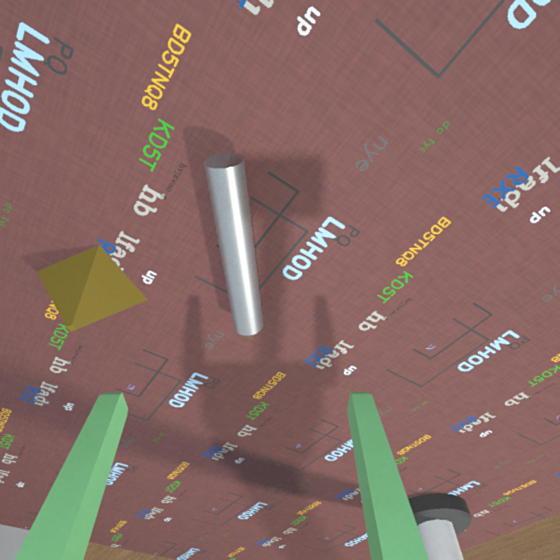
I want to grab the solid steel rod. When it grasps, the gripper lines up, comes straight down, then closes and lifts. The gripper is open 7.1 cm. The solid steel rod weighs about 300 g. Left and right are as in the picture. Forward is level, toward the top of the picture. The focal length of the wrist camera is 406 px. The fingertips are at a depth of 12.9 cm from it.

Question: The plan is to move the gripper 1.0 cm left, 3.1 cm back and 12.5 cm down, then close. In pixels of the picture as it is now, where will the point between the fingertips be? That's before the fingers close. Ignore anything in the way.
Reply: [238, 253]

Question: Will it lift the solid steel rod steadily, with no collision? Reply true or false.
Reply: true

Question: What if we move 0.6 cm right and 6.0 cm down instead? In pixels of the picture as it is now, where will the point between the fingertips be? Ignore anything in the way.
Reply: [260, 280]

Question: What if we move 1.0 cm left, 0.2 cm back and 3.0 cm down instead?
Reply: [216, 336]

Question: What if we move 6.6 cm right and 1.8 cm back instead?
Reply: [432, 428]
